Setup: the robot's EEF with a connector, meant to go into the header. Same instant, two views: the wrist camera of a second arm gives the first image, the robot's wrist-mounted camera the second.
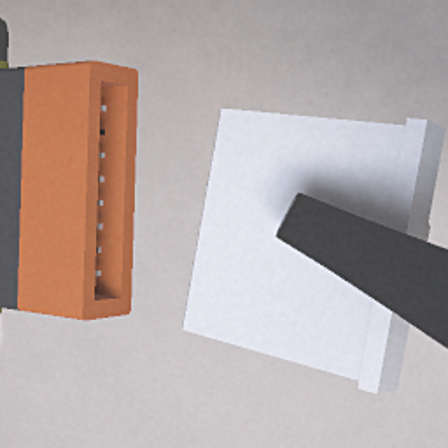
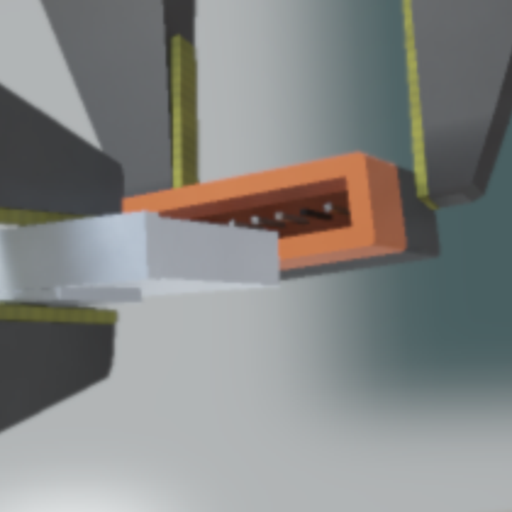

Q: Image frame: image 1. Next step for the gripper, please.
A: Tilt the connector's tail end 7° up in the image, pivoting on its leading end. Roll it 4° counterclockwise, as seen from its tail end. Shift the connector 3.1 mm up in the image and 5.7 mm towards the camera. Then guide it straight in.
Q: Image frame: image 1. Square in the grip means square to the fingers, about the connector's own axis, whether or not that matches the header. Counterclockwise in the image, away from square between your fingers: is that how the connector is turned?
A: Yes
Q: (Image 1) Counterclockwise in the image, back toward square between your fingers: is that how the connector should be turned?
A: No
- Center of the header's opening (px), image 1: (111, 191)
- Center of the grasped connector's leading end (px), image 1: (211, 220)
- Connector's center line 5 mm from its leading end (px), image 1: (247, 227)
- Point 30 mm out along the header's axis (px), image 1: (345, 198)
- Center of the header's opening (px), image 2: (237, 221)
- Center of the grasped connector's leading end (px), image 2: (172, 268)
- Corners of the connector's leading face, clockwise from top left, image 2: (76, 253), (279, 232), (281, 285), (77, 301)
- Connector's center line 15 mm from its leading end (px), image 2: (85, 262)
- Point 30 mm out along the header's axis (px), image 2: (102, 196)
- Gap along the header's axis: 11.1 mm
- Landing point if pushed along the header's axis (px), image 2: (217, 273)
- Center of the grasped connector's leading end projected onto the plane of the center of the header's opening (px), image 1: (136, 216)
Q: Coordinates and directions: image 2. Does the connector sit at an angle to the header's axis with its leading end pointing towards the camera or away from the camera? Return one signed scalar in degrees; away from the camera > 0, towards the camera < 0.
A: -7
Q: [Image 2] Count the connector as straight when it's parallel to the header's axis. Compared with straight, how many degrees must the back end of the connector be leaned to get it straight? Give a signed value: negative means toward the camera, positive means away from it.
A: -7°
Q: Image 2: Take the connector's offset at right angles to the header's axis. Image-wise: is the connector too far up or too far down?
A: Too far down
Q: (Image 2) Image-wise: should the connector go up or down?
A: Up
